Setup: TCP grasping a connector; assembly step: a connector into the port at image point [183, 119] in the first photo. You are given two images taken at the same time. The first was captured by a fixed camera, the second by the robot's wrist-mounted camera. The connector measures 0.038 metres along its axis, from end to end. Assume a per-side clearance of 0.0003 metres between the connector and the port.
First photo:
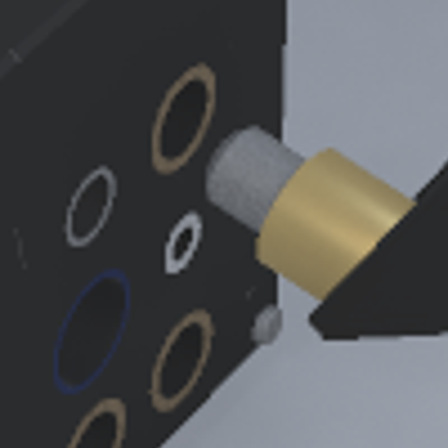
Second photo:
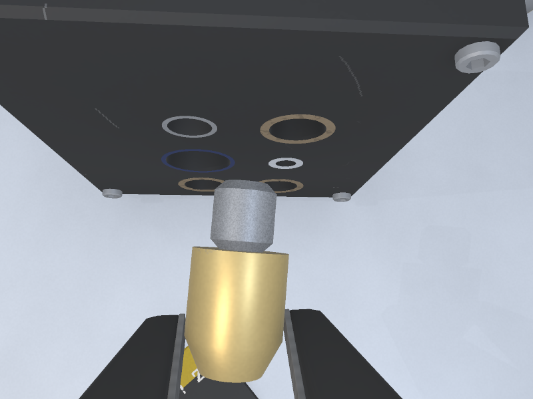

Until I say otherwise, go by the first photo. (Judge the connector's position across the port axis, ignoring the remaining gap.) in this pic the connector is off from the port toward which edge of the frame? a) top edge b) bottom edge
b

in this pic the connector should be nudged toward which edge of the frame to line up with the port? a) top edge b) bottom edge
a

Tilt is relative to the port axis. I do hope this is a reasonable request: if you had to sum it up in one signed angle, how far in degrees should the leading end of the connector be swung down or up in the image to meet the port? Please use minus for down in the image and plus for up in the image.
-9.1°

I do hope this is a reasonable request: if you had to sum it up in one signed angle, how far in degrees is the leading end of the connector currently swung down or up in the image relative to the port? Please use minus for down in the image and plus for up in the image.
+9.1°

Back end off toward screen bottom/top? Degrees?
Toward screen bottom, 9.1°

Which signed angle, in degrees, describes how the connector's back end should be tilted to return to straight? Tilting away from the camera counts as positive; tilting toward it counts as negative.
-3.4°

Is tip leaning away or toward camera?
toward

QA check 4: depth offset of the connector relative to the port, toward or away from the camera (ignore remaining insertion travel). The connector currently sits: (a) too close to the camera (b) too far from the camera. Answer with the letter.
a
